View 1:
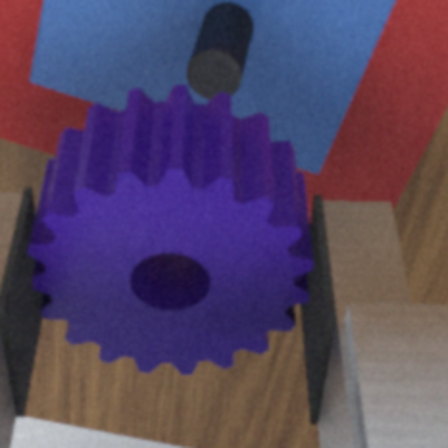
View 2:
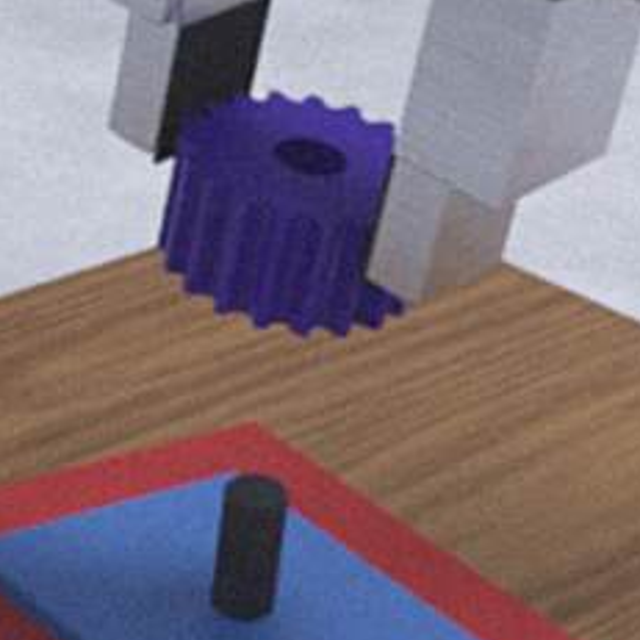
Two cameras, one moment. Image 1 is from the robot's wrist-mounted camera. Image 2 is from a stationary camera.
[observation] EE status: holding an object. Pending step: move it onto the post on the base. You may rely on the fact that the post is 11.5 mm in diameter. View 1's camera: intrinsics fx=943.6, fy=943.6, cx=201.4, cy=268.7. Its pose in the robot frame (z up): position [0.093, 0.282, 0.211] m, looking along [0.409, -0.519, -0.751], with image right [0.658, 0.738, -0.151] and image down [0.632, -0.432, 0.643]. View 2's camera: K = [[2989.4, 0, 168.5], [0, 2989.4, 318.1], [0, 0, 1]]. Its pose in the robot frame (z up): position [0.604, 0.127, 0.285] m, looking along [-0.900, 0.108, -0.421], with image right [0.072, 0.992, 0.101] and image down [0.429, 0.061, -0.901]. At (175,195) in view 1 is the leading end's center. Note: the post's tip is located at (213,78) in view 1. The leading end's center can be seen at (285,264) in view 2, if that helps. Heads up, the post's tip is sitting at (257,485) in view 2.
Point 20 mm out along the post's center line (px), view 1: (198,130)
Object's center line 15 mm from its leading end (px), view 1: (171,255)
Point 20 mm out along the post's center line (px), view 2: (270,383)
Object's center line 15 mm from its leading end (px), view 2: (303,188)
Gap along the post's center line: 42.0 mm
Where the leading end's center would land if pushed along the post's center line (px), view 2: (257,483)
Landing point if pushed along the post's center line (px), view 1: (210,75)
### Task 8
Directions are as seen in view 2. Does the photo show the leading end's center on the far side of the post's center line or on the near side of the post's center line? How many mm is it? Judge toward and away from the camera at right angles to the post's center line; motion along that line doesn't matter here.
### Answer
Far side, 0.9 mm
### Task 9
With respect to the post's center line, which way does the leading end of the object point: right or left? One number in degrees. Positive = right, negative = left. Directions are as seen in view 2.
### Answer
-5
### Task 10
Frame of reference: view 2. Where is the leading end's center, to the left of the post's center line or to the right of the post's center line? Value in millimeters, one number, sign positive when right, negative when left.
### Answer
-0.1
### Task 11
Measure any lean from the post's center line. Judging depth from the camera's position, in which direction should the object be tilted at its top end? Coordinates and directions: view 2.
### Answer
Away from the camera's position
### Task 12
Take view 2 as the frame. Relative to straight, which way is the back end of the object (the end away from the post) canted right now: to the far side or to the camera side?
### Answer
Camera side
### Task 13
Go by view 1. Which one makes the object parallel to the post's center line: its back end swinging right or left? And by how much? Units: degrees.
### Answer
Left, 8°
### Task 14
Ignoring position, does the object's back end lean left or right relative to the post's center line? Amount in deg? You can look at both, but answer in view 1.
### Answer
Right, 8°
